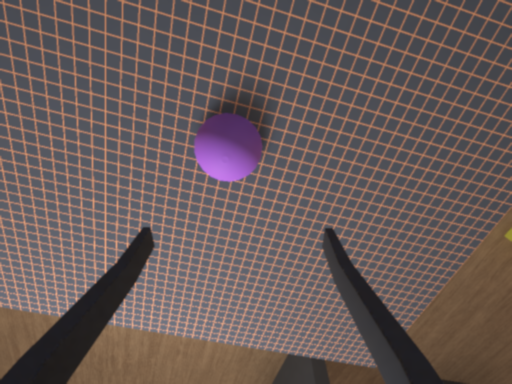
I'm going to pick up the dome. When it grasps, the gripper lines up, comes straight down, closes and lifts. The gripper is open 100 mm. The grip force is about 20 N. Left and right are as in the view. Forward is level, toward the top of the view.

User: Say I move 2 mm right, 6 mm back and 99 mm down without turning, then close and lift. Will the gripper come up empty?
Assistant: Yes.

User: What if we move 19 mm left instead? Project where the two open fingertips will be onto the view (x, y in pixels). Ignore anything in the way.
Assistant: (119, 237) and (290, 237)

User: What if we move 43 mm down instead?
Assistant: (173, 200) and (310, 201)

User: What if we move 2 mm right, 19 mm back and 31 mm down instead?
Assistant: (175, 231) and (313, 232)

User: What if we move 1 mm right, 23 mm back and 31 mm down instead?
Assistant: (174, 236) and (311, 236)
